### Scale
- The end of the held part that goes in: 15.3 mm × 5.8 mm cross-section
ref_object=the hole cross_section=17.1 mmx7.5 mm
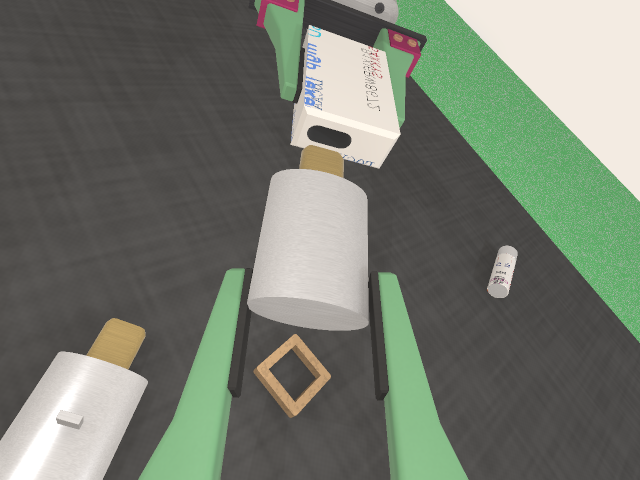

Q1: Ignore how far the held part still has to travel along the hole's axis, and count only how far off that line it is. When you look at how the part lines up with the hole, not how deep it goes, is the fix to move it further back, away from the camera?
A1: Yes

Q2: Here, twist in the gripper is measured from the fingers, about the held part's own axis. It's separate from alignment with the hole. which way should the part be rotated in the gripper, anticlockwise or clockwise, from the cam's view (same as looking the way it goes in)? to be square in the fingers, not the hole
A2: anticlockwise

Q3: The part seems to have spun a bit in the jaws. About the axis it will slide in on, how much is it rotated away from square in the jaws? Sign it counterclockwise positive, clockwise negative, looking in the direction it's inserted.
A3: -14.7°

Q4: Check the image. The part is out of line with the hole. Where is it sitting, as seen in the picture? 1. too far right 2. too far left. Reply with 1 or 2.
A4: 2

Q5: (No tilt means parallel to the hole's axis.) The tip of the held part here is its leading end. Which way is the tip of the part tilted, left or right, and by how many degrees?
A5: Right, 3.1 degrees

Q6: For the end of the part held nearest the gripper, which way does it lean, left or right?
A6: left

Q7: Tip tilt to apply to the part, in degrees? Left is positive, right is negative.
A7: +3.1°
